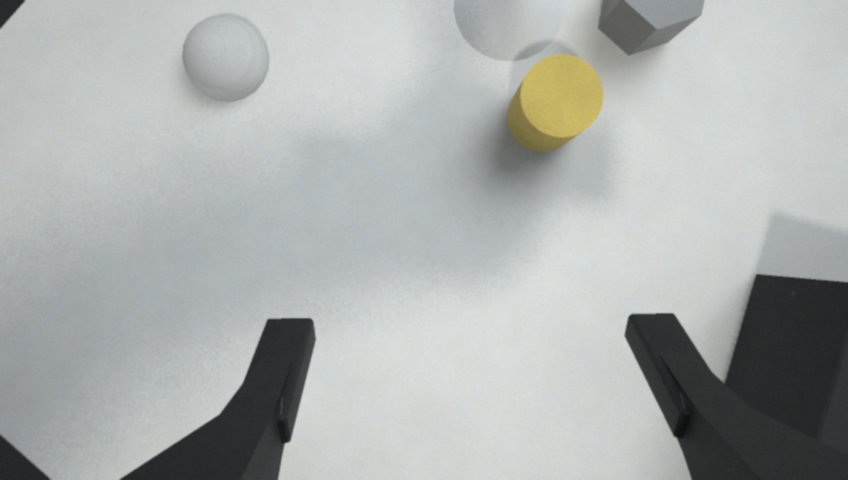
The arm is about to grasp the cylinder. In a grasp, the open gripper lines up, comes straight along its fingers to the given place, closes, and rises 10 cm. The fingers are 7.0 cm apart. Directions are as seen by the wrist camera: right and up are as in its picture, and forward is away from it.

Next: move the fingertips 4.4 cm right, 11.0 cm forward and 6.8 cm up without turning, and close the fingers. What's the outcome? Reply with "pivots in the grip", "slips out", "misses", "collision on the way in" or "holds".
holds

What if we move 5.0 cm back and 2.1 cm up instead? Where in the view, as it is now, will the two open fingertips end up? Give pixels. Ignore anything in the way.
(243, 234) and (757, 227)

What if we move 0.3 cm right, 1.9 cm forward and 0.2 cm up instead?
(341, 309) and (611, 305)

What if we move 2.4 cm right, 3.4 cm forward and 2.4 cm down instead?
(422, 394) and (666, 390)

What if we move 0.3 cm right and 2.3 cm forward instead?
(341, 315) and (603, 311)
